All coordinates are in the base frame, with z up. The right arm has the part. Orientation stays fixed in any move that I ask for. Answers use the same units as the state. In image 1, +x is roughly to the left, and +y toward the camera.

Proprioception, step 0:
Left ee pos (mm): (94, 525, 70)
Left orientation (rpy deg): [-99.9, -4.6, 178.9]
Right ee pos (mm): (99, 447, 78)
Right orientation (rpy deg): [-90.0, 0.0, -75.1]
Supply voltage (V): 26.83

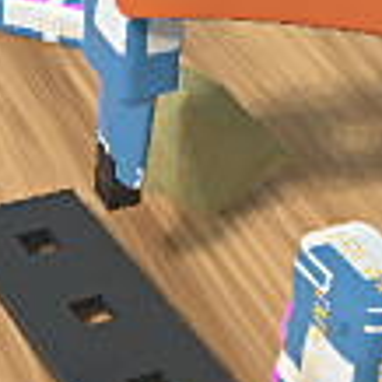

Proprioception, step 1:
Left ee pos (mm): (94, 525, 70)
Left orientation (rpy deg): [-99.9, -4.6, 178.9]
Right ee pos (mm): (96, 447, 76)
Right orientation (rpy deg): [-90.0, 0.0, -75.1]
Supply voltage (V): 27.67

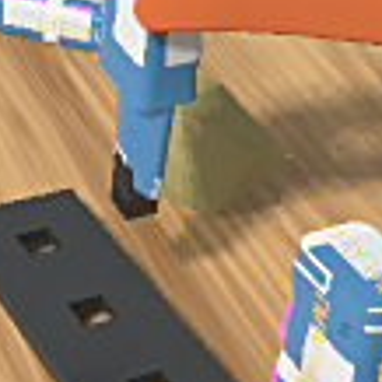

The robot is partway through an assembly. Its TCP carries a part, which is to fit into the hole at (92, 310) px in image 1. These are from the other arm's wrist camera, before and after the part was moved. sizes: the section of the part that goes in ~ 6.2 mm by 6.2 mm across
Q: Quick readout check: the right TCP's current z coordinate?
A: 76 mm
